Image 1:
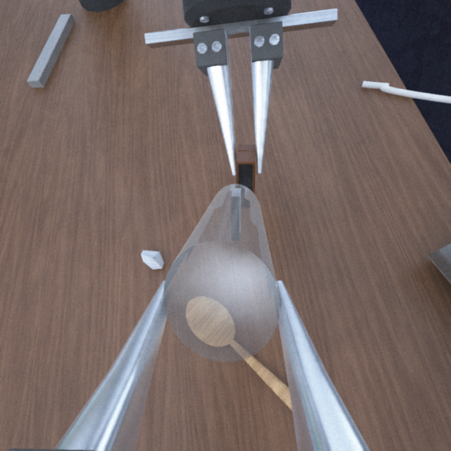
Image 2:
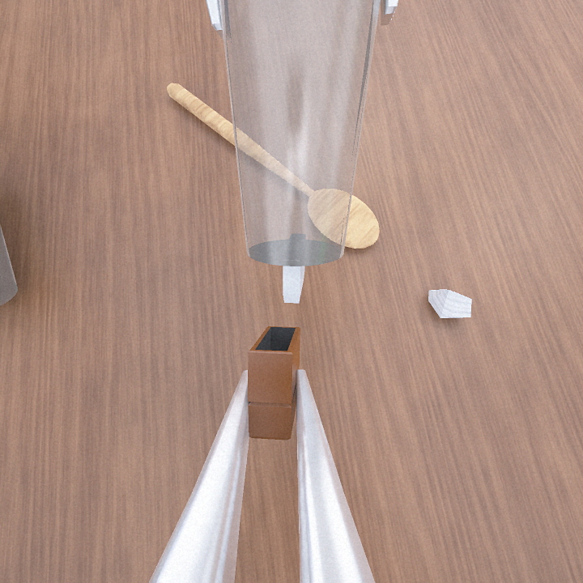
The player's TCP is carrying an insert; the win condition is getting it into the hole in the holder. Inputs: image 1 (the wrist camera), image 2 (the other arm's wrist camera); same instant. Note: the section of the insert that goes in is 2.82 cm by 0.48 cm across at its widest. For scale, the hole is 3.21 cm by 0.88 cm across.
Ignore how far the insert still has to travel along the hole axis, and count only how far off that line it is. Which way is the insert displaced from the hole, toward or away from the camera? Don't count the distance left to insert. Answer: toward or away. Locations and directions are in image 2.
away
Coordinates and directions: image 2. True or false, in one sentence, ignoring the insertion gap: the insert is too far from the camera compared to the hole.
True, it is too far from the camera.
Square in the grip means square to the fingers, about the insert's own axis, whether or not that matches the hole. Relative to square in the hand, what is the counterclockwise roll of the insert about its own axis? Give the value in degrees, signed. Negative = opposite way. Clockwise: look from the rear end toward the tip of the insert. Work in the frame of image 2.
0
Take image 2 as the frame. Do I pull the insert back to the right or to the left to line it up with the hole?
left
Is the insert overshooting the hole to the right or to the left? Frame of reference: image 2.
right
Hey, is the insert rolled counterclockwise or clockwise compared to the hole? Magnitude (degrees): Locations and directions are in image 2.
0 degrees
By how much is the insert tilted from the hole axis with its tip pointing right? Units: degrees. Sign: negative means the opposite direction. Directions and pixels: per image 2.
0
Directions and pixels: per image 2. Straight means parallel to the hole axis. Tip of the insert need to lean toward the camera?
Yes
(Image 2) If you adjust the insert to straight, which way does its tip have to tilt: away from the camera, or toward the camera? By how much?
Toward the camera, 12 degrees
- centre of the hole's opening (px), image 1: (245, 186)
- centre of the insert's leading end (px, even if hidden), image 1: (237, 207)
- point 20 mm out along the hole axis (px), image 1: (244, 205)
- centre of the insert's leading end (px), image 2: (294, 290)
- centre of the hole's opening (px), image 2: (278, 337)
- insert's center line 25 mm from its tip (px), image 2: (296, 210)
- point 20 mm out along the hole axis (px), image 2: (279, 272)
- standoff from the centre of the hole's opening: 14.2 mm
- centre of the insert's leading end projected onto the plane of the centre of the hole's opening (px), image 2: (293, 333)
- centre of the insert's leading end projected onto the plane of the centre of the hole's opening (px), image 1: (238, 194)
